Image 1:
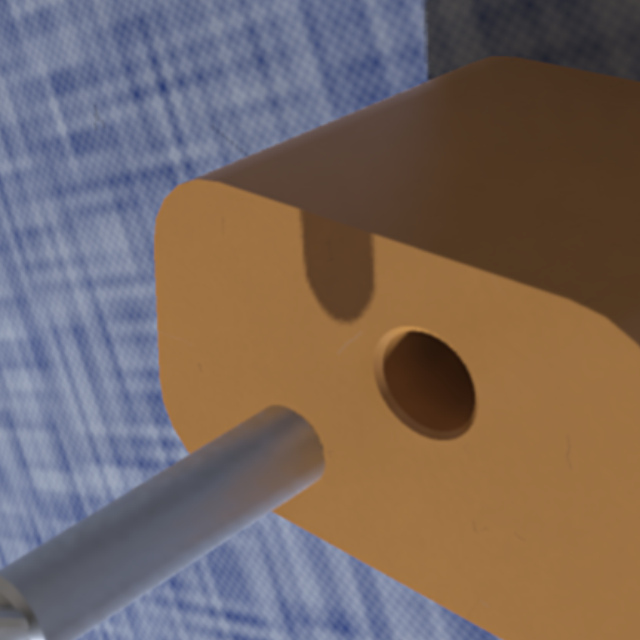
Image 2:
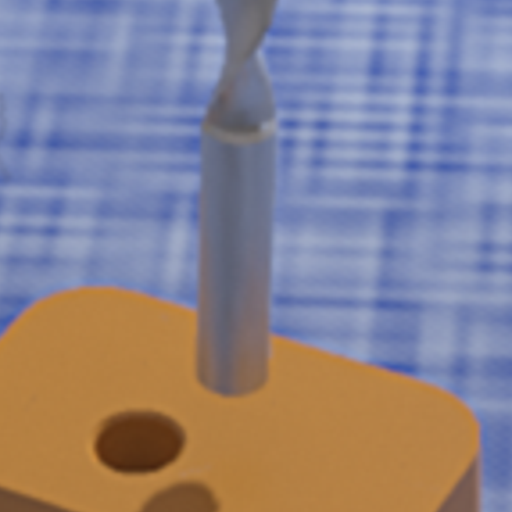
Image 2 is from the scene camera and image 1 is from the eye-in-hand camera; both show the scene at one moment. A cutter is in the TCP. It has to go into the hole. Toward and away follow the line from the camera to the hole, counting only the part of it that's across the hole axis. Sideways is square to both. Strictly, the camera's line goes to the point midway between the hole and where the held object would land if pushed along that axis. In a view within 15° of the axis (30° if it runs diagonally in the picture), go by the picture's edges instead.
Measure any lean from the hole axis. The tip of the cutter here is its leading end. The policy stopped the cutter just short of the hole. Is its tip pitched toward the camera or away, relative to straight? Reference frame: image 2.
Its tip is pitched toward the camera.
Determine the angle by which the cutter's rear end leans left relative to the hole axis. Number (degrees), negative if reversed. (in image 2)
-3
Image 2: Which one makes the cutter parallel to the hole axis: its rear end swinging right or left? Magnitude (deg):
3° left
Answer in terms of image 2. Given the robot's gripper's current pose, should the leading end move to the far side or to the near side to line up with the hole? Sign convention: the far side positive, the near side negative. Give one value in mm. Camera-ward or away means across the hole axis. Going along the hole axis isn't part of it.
-1.4
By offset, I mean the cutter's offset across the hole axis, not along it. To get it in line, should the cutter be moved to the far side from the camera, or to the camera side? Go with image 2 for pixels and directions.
To the camera side, 1.4 mm.
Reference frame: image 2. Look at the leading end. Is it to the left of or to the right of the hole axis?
Right
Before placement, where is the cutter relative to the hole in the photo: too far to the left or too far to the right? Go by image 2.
It's too far to the right.
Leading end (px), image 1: [297, 440]
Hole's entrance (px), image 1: [423, 383]
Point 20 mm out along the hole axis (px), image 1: [262, 479]
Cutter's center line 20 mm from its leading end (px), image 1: [128, 547]
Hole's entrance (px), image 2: [137, 441]
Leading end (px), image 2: [231, 379]
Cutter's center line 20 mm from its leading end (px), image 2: [236, 220]
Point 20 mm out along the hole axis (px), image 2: [128, 291]
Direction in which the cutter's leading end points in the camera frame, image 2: [0.02, 0.85, 0.52]
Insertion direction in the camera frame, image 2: [0.08, 0.83, 0.56]
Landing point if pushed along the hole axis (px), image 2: [233, 428]
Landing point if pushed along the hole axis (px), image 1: [345, 411]
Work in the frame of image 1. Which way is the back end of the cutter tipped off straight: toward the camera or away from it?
The back end is tipped away from the camera.
